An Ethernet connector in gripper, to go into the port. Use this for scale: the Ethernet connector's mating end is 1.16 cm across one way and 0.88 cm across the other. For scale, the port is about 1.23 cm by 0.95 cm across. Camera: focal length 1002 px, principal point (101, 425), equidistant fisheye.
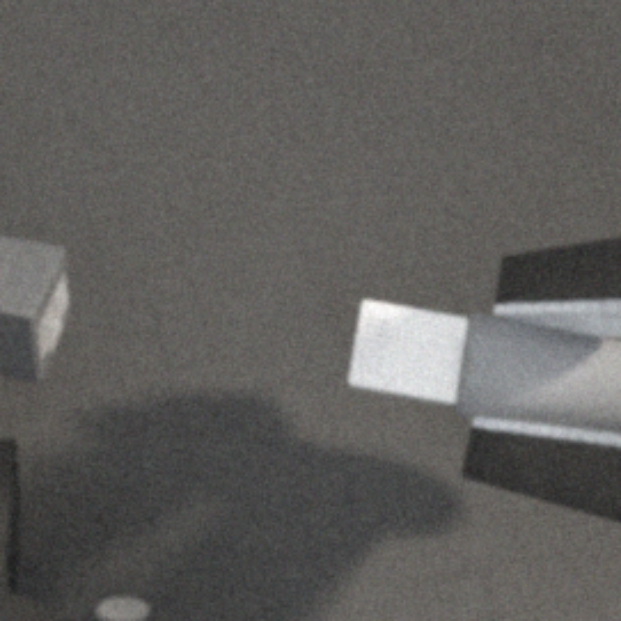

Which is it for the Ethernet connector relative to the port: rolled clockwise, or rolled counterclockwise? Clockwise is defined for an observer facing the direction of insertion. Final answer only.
Counterclockwise
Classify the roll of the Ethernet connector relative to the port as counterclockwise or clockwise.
Counterclockwise
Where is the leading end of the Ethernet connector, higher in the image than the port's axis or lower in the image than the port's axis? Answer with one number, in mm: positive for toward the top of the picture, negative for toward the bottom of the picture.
5
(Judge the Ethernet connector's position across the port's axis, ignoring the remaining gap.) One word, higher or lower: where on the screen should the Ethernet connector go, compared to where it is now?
lower
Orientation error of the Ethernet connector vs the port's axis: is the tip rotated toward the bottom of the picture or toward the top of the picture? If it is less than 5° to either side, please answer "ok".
ok
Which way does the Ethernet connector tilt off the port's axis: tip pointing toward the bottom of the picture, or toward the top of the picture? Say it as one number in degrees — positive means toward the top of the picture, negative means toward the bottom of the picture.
-2
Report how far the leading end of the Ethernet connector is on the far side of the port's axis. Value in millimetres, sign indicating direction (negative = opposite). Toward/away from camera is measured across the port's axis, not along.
-4
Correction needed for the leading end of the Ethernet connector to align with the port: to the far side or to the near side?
Far side
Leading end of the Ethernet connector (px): (355, 344)
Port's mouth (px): (53, 316)
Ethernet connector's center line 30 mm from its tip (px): (563, 382)
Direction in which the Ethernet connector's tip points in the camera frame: [-0.95, -0.18, 0.25]
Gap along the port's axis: 44 mm
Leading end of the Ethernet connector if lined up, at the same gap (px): (348, 376)
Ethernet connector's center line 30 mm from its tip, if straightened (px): (561, 390)
